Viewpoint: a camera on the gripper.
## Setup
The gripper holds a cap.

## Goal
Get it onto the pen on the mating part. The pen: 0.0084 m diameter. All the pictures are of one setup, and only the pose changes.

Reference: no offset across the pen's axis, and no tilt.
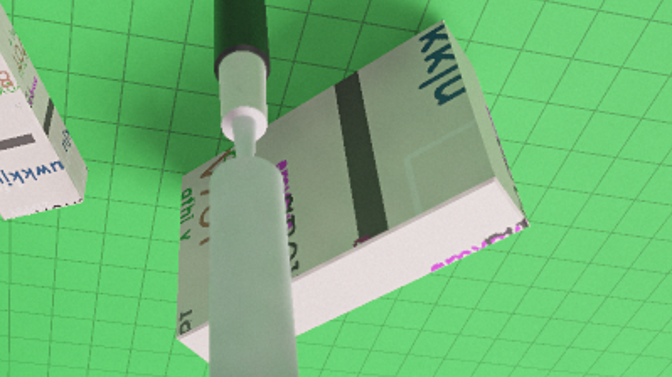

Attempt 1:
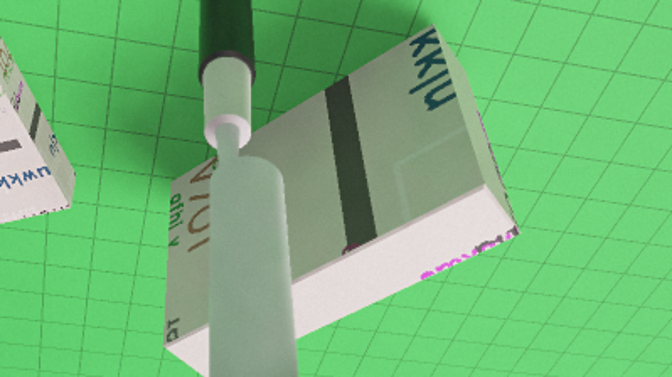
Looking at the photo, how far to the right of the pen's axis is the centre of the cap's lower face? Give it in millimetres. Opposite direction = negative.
2.7
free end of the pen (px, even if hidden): x=228, y=174
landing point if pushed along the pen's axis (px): x=246, y=178

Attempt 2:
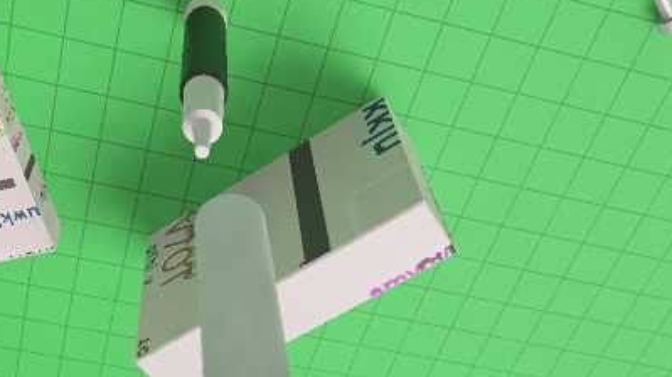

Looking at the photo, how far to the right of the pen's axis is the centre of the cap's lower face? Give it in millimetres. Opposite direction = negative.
4.8
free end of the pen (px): x=201, y=152
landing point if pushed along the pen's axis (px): x=228, y=155

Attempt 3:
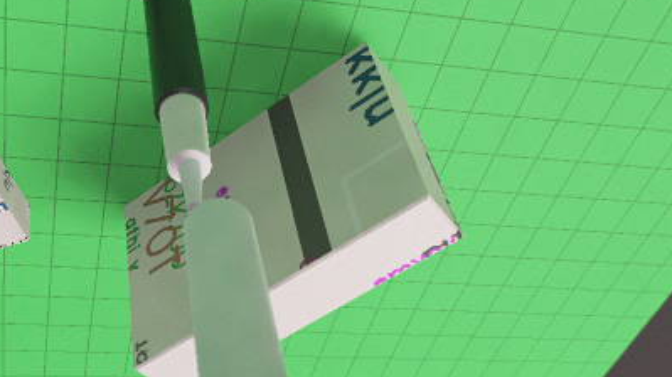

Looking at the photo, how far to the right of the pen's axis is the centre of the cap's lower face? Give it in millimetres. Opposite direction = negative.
3.2
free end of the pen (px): x=195, y=207
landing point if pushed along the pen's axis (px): x=214, y=206
